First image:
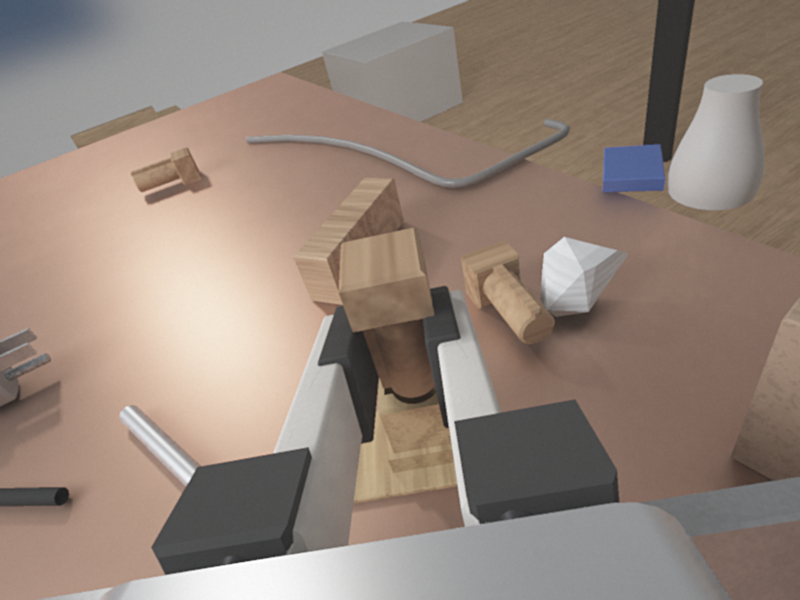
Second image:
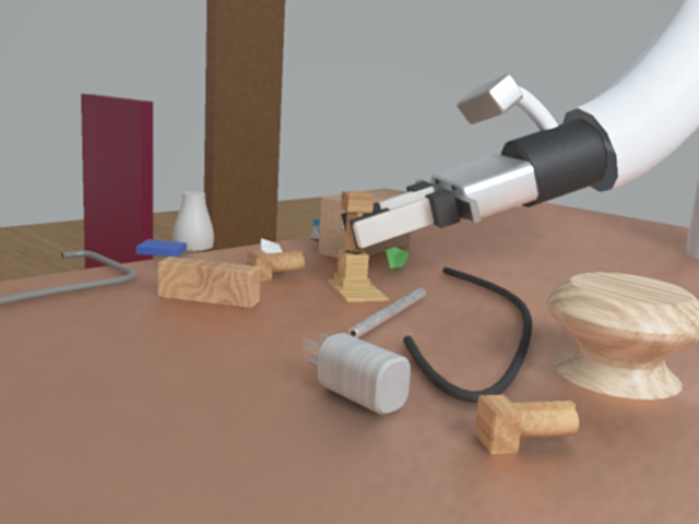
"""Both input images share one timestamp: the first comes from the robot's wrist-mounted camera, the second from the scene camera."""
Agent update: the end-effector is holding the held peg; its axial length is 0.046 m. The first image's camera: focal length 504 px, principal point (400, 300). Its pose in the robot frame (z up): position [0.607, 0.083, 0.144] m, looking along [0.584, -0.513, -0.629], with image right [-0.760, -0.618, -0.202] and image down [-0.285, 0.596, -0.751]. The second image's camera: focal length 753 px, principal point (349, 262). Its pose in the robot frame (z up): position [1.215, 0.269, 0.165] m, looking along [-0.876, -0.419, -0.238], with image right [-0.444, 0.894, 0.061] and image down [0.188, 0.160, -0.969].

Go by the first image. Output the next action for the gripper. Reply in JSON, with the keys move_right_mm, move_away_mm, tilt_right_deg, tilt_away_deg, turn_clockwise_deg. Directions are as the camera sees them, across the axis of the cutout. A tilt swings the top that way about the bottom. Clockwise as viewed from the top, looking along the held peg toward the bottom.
{"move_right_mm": -0.1, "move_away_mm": 0.1, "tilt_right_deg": 0, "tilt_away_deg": 0, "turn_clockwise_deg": 0}
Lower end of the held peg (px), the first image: (414, 380)
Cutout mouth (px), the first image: (415, 384)
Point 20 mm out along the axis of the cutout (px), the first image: (402, 337)
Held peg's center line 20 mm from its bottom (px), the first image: (401, 332)
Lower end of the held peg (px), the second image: (353, 249)
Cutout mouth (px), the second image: (353, 252)
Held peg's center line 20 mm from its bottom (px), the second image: (355, 225)
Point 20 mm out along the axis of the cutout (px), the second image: (355, 227)
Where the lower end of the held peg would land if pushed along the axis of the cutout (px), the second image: (353, 252)
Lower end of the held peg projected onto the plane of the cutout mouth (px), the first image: (415, 384)
